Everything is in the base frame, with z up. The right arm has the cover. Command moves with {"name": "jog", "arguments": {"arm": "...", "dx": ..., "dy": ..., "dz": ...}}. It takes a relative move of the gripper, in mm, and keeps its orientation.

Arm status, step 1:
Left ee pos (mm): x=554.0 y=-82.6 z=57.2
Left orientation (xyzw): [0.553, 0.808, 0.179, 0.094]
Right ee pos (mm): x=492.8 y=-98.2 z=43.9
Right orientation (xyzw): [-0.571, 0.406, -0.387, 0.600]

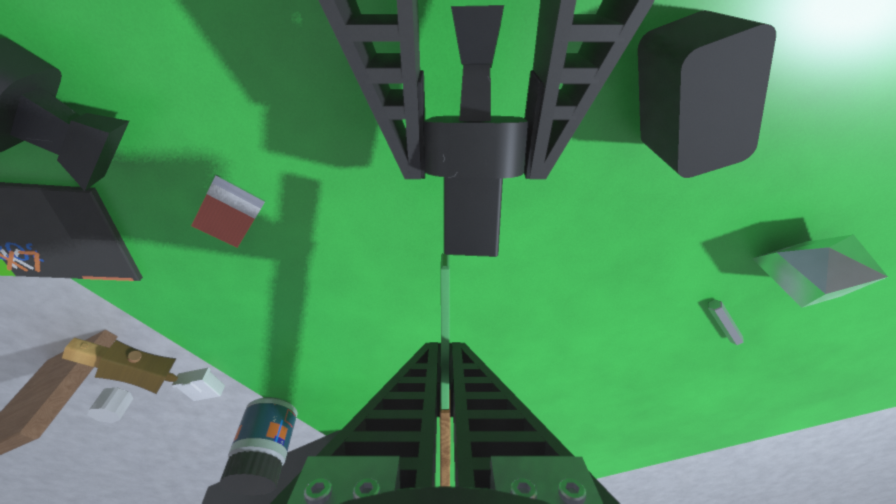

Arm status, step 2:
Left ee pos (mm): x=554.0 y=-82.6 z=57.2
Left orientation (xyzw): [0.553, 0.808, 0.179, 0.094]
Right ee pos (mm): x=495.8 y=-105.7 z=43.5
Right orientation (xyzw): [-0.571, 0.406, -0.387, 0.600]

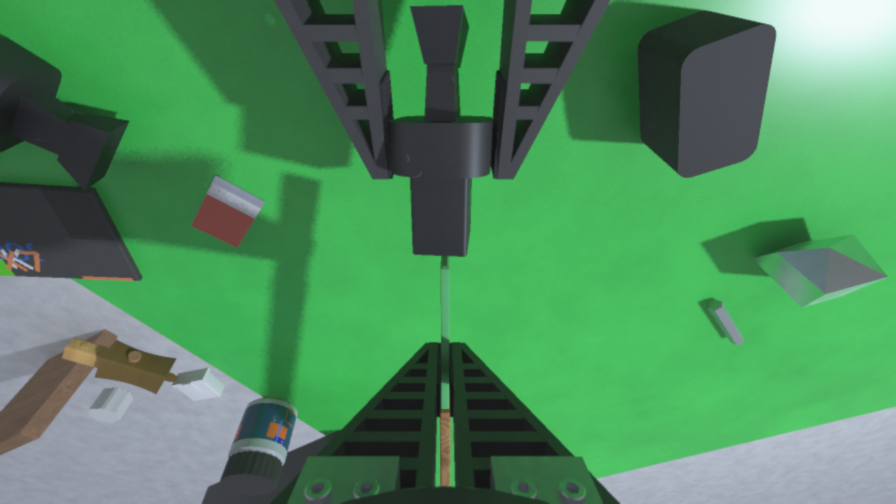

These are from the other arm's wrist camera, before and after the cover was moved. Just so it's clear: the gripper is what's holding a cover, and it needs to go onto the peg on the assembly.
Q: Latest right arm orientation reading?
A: [-0.571, 0.406, -0.387, 0.600]
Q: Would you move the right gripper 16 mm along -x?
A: {"name": "jog", "arguments": {"arm": "right", "dx": -16.0, "dy": 0.0, "dz": 0.0}}
